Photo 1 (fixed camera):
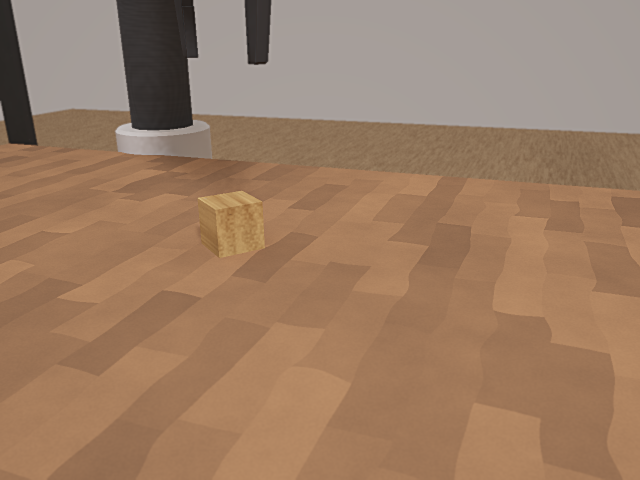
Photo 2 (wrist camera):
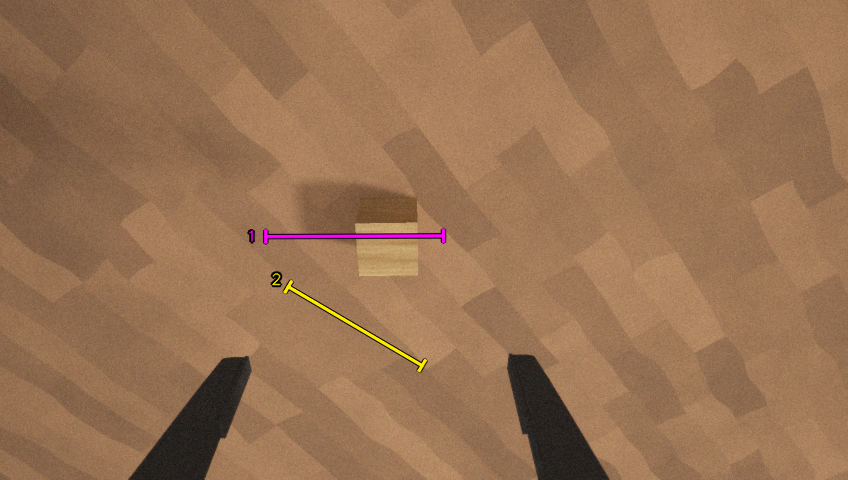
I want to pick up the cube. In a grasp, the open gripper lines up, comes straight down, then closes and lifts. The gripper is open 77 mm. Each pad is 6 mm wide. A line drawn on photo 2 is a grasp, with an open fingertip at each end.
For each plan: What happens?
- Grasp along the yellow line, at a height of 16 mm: The fingers miss it, and close on air.
